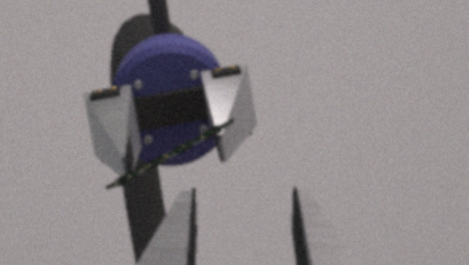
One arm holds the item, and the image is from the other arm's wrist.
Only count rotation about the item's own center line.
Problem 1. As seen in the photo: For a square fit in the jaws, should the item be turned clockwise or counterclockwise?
clockwise
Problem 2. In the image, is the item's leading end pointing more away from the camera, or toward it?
toward
